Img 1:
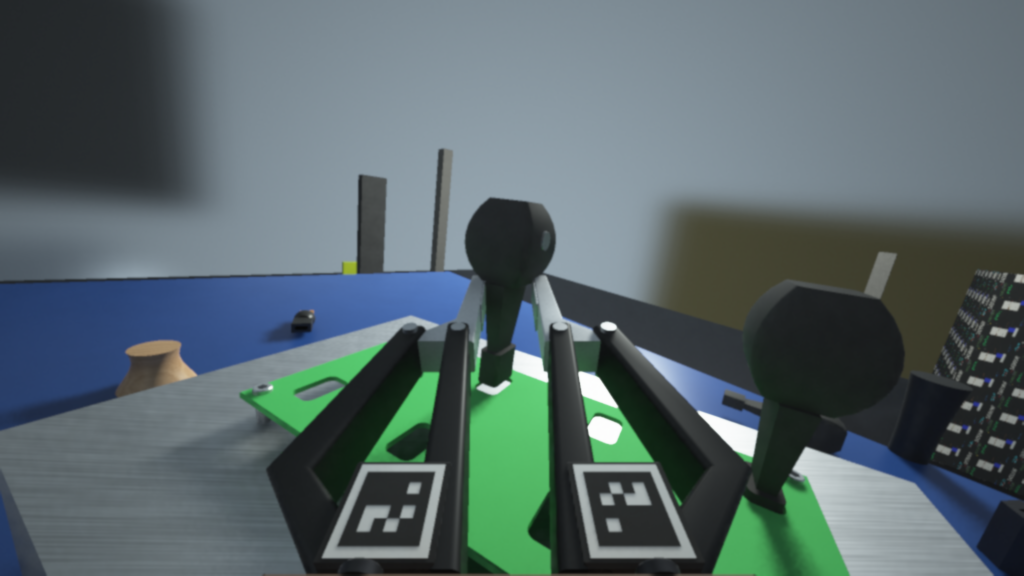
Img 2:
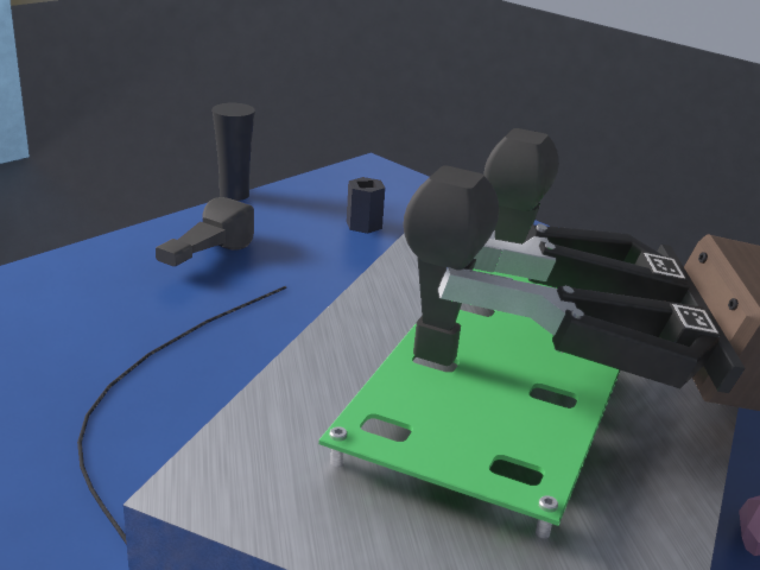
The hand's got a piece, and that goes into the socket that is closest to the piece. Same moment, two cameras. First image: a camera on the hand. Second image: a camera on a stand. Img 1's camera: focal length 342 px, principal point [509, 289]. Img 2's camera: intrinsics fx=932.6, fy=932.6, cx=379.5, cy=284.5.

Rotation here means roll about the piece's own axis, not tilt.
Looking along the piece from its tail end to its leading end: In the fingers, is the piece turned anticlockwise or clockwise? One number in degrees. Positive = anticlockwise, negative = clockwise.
-29
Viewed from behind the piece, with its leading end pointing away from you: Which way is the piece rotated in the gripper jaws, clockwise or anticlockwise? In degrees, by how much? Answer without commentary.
Clockwise, 29 deg
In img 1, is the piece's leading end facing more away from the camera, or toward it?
Away
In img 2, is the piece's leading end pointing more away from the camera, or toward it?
Away
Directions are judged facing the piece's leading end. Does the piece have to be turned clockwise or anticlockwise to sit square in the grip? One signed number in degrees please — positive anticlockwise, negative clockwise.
-29
